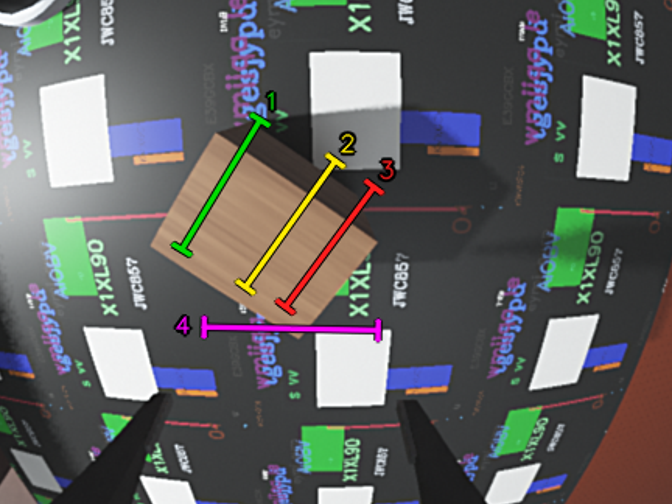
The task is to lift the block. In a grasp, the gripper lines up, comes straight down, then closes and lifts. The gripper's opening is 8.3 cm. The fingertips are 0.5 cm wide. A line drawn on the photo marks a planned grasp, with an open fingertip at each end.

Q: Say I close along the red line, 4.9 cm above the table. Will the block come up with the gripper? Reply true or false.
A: true
